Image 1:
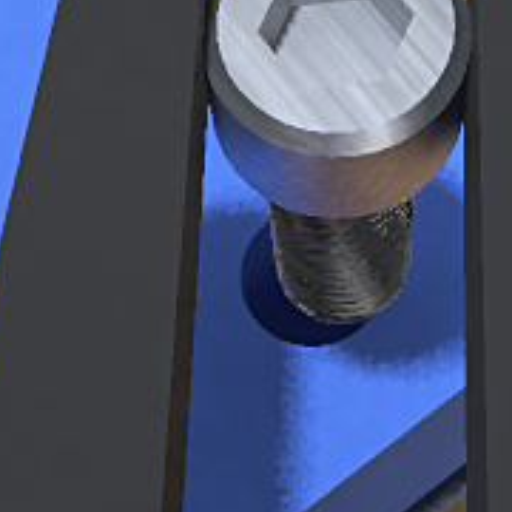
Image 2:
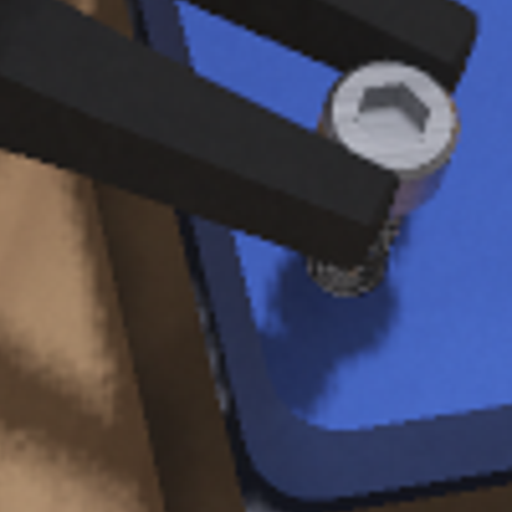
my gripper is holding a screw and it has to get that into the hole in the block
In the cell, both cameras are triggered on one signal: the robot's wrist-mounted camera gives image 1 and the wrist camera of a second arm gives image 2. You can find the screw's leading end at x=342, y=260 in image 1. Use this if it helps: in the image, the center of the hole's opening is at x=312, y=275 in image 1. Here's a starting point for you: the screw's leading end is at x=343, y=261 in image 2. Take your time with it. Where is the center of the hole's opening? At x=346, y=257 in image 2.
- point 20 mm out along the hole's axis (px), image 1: x=312, y=135
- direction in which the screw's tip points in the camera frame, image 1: [0.00, 0.56, 0.83]
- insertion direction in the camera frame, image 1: [-0.02, 0.56, 0.83]
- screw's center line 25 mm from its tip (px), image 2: x=383, y=141
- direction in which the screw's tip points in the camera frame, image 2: [-0.04, 0.49, 0.87]
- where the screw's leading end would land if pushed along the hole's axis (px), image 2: x=339, y=271
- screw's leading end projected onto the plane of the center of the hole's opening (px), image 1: x=342, y=276

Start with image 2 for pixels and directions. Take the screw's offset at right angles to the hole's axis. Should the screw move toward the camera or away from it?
away

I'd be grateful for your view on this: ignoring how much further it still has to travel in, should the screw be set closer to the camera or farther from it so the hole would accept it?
farther

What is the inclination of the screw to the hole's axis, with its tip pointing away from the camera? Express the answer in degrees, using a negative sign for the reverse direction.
-1
